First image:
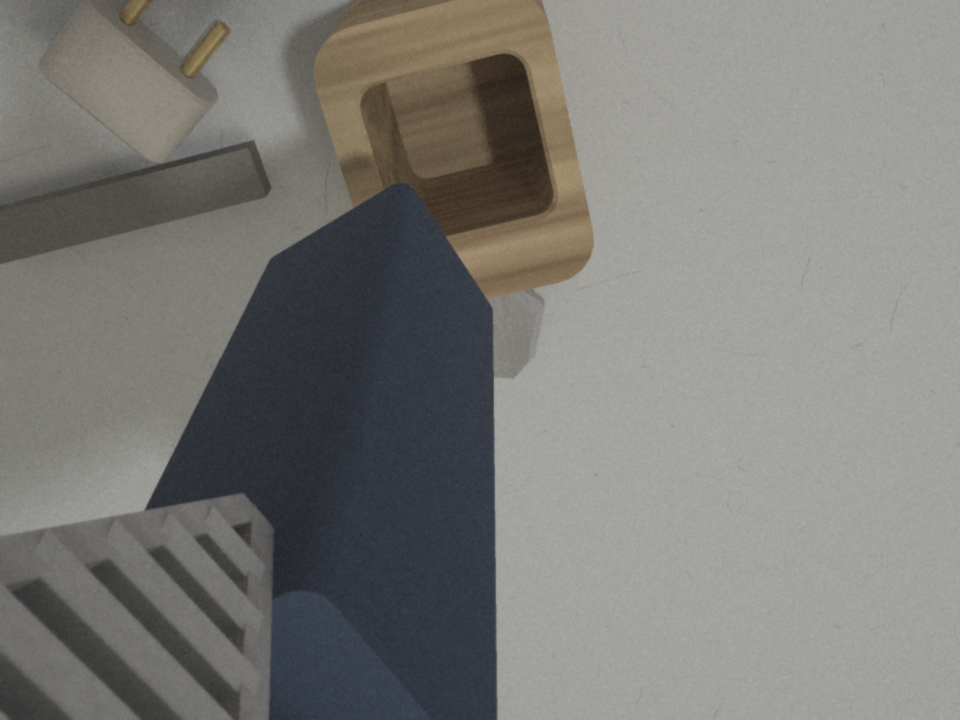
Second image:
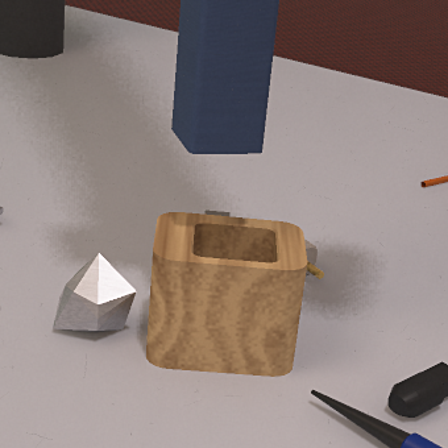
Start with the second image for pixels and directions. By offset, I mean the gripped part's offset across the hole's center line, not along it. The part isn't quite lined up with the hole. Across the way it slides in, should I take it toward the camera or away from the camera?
toward
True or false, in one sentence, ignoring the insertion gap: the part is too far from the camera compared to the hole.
True, it is too far from the camera.
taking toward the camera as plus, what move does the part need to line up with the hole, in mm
+17.4 mm
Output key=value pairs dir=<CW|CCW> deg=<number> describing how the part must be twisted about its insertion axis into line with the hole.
dir=CW deg=17
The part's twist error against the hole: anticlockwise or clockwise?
The twist error is anticlockwise.
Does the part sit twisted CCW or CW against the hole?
It sits twisted 17° CCW.
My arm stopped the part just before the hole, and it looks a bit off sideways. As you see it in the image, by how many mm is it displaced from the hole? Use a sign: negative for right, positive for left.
+12.9 mm
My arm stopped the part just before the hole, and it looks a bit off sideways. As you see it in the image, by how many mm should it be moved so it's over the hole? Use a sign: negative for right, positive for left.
-12.9 mm
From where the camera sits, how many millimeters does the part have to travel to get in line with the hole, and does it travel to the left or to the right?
12.9 mm, to the right
